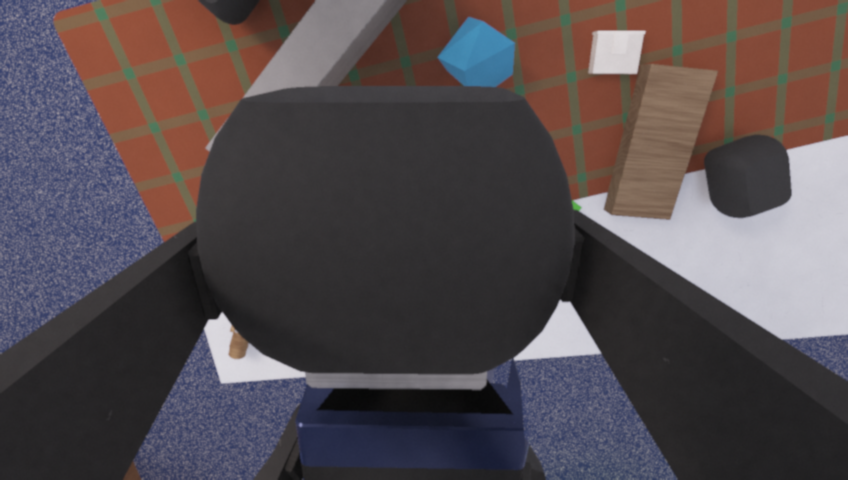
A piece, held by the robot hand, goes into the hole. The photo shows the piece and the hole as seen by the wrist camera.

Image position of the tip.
[398, 366]

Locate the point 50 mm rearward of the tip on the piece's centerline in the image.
[390, 128]

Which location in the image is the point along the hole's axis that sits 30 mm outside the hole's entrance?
[420, 269]

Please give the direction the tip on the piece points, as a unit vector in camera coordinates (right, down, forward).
[0.00, 0.92, 0.40]

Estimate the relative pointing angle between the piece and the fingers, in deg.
91.5°

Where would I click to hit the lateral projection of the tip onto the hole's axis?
[416, 354]

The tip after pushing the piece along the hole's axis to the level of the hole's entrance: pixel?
[398, 394]

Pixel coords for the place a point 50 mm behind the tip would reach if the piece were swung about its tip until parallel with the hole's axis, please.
[402, 131]

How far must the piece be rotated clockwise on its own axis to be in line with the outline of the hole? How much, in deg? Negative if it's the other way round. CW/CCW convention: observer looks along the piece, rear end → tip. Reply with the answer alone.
-1.4

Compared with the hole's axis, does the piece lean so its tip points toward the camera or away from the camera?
Toward

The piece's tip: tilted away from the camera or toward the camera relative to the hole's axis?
Toward

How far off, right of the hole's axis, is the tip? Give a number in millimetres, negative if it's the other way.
-4

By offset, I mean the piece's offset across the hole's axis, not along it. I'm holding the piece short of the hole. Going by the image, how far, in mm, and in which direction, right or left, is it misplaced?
4 mm, left

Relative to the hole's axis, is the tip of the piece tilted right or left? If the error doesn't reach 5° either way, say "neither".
neither

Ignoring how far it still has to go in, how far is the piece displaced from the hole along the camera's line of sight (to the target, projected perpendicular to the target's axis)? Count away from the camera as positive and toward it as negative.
-4 mm
